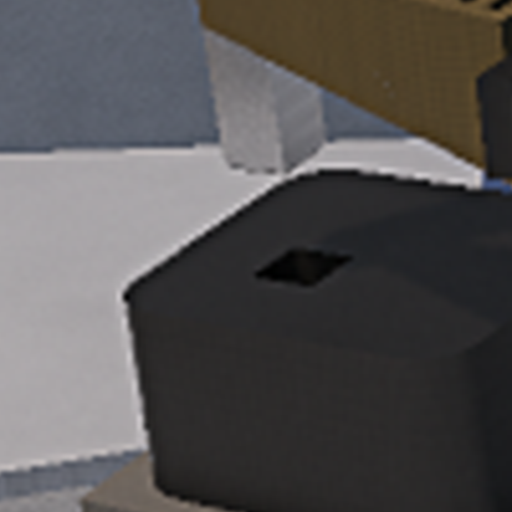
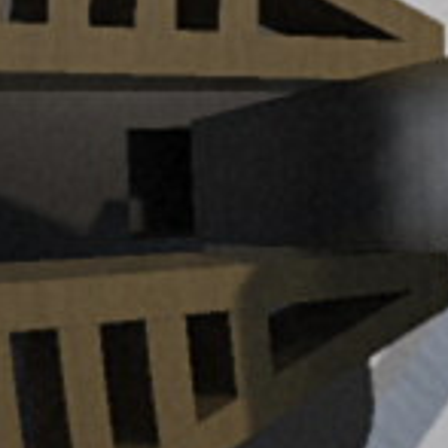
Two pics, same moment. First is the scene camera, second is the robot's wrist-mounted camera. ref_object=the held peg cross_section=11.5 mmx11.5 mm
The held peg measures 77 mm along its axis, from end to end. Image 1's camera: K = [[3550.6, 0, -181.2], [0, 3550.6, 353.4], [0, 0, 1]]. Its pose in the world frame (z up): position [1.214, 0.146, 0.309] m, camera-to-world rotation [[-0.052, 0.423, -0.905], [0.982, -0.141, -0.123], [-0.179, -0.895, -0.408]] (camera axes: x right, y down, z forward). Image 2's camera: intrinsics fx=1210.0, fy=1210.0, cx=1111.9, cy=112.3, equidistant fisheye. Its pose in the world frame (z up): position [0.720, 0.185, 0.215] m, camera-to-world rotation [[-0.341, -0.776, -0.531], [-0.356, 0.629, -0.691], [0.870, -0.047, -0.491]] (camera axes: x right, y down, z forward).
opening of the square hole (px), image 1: [302, 267]
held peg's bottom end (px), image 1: [276, 159]
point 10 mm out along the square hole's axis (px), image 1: [294, 209]
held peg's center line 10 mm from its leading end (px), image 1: [267, 100]
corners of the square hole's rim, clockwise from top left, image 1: [249, 276], [292, 247], [354, 257], [311, 287]
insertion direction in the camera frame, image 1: [0.18, 0.90, 0.41]
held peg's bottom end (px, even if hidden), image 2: [243, 180]
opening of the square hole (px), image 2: [176, 182]
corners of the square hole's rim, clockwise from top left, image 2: [126, 127], [222, 126], [226, 235], [130, 240]
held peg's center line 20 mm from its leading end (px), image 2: [318, 172]
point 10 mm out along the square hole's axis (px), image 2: [201, 182]
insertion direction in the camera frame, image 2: [-0.87, 0.05, 0.49]
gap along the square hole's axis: 18.5 mm
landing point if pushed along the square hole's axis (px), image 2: [192, 180]
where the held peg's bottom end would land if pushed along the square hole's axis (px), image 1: [291, 265]

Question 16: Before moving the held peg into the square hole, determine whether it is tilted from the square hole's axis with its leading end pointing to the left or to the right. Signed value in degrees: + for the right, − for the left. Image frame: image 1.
1

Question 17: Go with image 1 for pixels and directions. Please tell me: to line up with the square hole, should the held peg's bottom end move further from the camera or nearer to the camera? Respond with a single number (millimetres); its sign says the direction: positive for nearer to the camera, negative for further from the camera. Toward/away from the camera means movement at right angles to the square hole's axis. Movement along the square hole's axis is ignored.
1.1

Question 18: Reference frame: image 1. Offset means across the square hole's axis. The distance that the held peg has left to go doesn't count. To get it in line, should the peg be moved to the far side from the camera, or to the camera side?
To the camera side, 1.1 mm.

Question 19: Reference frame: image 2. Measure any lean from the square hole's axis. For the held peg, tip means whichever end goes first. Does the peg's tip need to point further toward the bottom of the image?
No

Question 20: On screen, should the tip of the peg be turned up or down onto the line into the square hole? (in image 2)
up
